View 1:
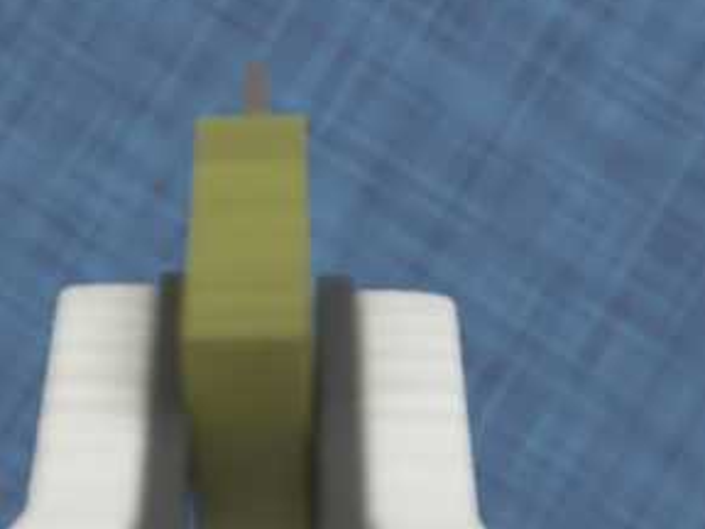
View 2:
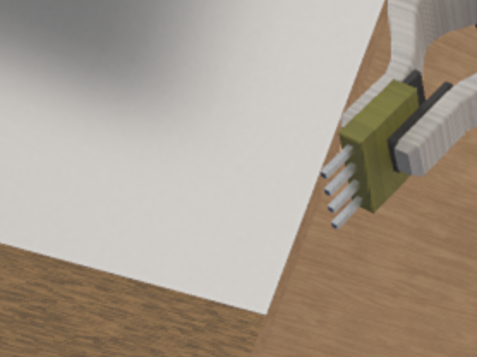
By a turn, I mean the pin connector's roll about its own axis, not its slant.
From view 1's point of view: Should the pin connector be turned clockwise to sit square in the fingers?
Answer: Yes
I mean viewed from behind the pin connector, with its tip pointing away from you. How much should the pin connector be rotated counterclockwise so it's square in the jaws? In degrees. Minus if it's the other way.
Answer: -3
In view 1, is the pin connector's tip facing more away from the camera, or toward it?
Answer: Away
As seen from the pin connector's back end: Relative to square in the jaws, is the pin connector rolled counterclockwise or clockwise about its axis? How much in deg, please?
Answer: Counterclockwise, 3°
